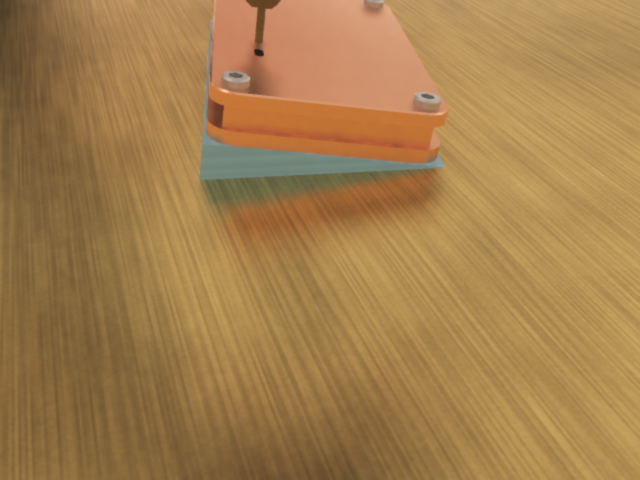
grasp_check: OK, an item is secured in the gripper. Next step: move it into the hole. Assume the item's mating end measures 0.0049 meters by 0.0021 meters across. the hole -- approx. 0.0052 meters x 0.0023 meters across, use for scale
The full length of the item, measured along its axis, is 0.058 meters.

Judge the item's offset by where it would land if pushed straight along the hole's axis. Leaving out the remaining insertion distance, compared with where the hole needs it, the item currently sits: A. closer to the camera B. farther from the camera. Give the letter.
B
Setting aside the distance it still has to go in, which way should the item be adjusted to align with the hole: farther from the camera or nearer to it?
Nearer
